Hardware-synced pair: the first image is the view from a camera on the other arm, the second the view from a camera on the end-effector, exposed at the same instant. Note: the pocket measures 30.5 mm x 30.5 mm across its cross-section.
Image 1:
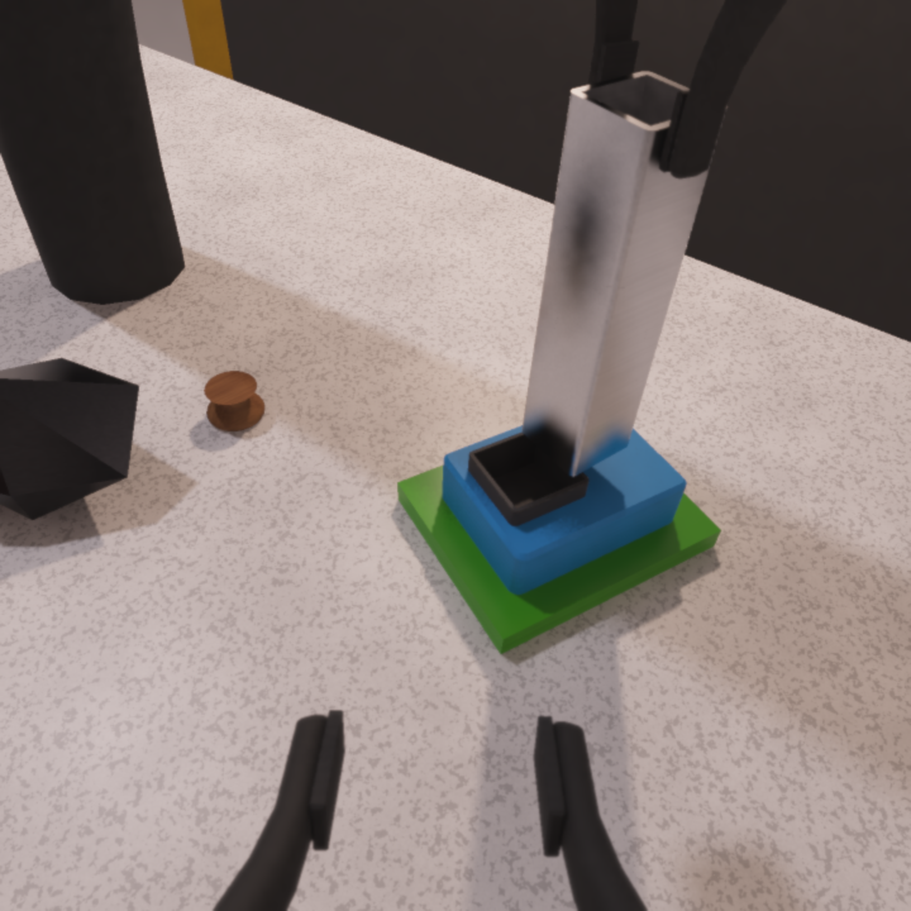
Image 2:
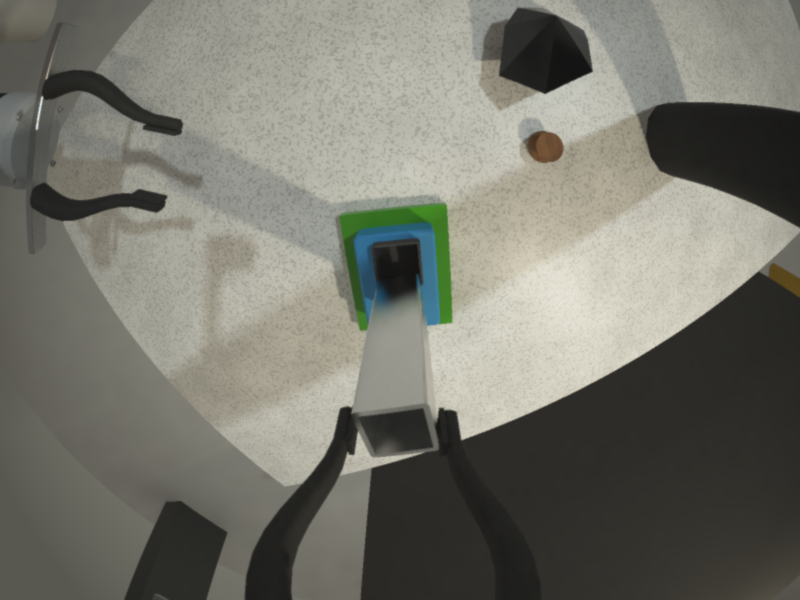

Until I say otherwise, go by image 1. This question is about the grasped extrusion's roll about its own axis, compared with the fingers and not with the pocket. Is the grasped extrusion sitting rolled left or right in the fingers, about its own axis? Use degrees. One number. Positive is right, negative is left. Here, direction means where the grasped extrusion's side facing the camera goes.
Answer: 14
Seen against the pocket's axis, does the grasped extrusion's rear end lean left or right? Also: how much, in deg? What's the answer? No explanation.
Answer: 0°
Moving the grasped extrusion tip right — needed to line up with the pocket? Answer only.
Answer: No
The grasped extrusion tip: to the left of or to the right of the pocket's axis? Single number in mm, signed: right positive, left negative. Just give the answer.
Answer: 14.9
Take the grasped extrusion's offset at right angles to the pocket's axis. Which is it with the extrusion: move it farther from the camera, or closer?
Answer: Move it closer to the camera, 14.3 mm.
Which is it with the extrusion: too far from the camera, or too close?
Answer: Too far from the camera, 14.3 mm.
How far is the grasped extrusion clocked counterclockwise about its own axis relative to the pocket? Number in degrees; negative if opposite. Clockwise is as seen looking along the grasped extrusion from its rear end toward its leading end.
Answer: 6
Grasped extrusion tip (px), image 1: (574, 437)
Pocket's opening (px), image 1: (528, 466)
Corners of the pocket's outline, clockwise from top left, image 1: (473, 453), (539, 428), (585, 479), (516, 508)
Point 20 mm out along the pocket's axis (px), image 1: (534, 428)
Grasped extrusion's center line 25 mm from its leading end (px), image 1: (585, 387)
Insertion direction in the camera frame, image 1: [-0.04, 0.69, 0.72]
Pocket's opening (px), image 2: (397, 266)
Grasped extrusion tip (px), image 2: (401, 295)
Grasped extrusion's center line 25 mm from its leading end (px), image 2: (401, 312)
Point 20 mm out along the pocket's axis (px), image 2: (397, 277)
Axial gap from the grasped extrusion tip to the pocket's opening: 5.5 mm
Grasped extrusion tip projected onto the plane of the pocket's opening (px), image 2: (401, 292)
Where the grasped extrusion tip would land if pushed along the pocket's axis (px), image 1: (572, 447)
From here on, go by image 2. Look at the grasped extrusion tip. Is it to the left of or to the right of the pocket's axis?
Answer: Right
